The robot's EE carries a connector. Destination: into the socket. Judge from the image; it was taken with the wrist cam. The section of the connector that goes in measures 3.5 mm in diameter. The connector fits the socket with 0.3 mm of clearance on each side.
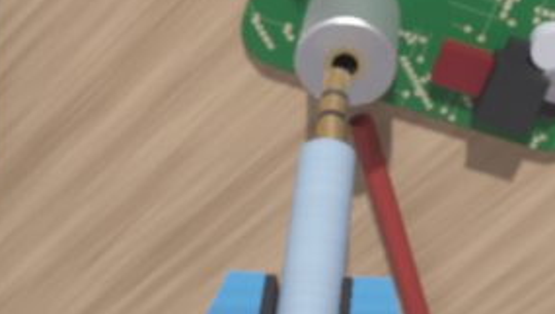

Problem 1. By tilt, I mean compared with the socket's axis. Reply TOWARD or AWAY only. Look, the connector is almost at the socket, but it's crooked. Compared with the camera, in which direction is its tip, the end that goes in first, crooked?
TOWARD
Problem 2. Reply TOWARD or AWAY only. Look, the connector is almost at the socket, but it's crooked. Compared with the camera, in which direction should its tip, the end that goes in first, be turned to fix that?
AWAY
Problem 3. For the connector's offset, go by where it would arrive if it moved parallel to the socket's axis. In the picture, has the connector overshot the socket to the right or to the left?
It has overshot to the left.
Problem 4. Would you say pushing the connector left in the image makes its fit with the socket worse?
Yes
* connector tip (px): x=337, y=73
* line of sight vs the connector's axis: 51 degrees
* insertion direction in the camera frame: [0.03, -0.46, 0.89]
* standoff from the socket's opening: 2.5 mm
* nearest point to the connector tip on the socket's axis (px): x=343, y=73
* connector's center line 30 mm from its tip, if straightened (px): x=311, y=205
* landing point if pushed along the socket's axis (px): x=338, y=64
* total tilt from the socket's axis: 21 degrees
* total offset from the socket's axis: 0.9 mm
